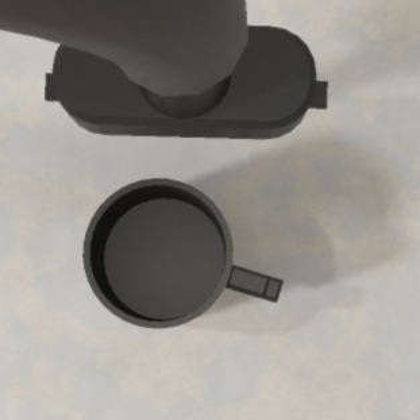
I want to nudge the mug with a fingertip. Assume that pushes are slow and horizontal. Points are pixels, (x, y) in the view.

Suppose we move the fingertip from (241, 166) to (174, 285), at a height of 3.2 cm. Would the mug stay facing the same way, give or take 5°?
No.
